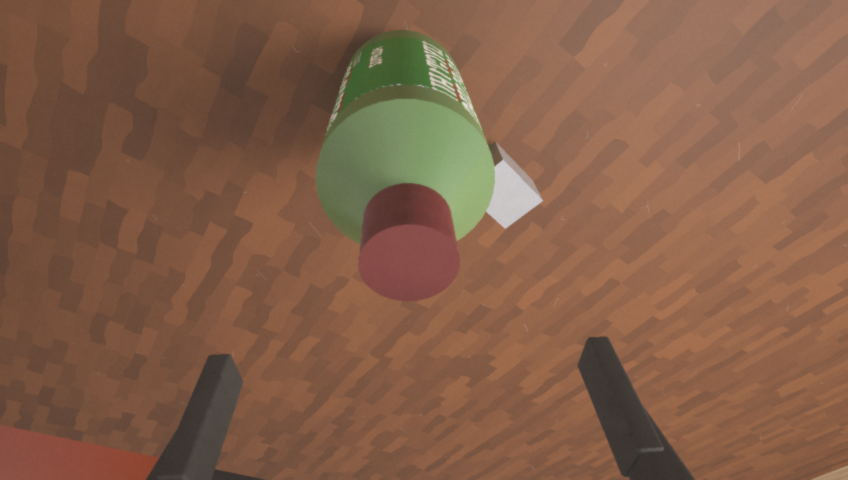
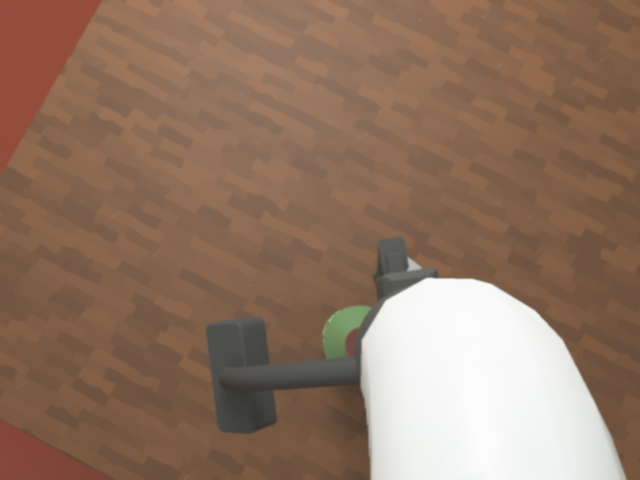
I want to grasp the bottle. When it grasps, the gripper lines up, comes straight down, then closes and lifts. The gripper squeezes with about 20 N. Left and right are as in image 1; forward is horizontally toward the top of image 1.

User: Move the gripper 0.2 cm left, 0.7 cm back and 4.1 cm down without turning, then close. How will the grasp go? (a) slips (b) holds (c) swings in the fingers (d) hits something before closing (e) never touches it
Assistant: e

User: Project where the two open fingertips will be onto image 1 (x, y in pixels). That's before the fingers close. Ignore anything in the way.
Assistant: (272, 282) and (532, 272)

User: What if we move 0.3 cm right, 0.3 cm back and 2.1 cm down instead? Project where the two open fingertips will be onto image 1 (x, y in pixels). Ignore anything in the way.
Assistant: (271, 313) and (566, 301)

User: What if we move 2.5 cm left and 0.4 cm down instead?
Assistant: (149, 359) and (489, 343)

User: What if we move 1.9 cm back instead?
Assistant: (255, 406) and (566, 390)

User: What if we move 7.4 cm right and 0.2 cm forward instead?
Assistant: (510, 350) and (840, 335)

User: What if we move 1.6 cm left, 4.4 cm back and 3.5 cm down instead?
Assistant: (253, 361) and (486, 350)

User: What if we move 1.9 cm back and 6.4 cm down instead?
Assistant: (296, 265) and (518, 256)
